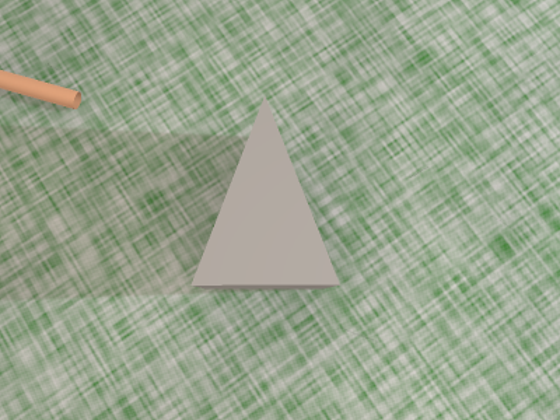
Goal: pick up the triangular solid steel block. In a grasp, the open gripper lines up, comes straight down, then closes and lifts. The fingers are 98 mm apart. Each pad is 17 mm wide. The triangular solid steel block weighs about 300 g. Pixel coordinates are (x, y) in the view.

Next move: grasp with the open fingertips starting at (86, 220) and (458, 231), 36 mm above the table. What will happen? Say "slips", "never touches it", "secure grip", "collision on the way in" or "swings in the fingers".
secure grip
